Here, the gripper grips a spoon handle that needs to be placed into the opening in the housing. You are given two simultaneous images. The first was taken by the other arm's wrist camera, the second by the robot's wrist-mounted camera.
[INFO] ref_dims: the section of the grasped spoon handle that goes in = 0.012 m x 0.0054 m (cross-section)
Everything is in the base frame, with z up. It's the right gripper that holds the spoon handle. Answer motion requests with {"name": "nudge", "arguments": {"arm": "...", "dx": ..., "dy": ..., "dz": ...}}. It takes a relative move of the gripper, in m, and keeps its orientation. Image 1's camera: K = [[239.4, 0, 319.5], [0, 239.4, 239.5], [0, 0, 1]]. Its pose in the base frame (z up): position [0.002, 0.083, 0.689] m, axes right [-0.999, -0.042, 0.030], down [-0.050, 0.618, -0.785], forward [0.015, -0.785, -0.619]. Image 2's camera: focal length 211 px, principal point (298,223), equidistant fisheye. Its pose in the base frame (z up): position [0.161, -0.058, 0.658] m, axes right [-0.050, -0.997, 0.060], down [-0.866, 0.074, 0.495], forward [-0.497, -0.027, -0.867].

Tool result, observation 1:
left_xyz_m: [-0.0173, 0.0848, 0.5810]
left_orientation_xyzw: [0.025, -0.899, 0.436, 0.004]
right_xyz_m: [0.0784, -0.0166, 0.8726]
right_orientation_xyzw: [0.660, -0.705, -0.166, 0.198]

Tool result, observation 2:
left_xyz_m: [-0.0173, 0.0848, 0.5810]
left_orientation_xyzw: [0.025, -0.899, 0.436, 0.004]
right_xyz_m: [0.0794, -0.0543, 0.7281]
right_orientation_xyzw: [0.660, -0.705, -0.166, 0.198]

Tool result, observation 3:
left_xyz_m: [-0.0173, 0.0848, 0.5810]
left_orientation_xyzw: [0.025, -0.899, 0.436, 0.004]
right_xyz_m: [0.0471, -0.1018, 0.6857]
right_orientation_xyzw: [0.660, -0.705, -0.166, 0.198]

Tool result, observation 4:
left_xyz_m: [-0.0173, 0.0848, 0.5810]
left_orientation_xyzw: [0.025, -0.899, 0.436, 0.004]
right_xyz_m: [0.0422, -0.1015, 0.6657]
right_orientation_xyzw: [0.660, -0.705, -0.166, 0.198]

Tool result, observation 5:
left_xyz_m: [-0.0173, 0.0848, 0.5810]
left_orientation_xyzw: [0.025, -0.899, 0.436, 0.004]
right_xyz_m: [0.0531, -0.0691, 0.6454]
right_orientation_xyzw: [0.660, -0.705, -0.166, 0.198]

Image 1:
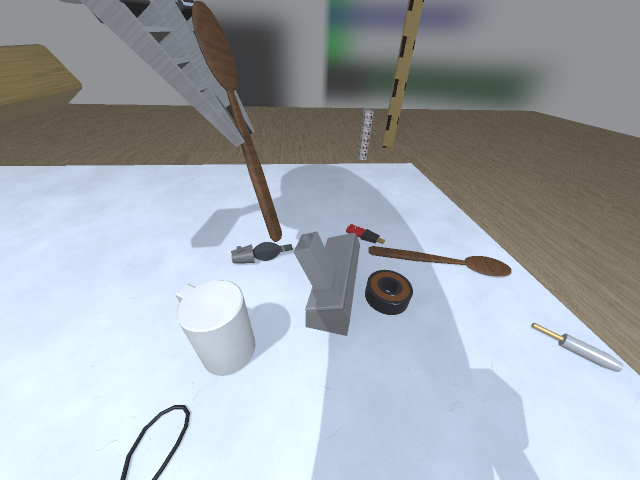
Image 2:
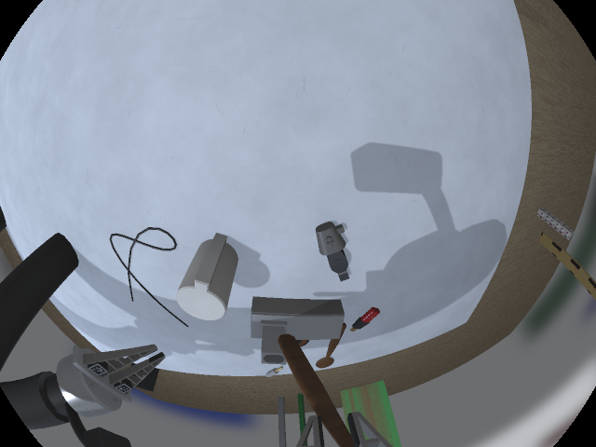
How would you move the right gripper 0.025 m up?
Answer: {"name": "nudge", "arguments": {"arm": "right", "dx": 0.0000, "dy": 0.0000, "dz": 0.0250}}
